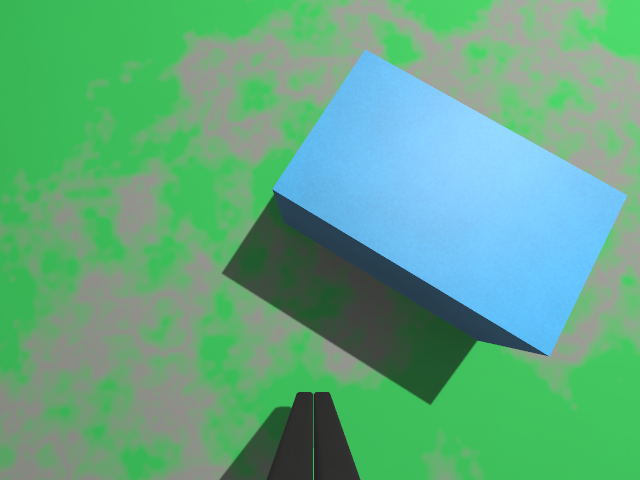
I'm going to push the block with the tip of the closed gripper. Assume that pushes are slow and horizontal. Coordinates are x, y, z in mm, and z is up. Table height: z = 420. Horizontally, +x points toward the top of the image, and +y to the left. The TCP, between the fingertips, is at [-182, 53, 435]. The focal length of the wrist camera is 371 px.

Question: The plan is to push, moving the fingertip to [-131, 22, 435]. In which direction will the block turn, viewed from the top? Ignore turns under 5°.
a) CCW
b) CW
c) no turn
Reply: c

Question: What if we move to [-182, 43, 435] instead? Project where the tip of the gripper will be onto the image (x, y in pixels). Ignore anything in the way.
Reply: [342, 398]

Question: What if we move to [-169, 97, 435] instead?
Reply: [178, 358]
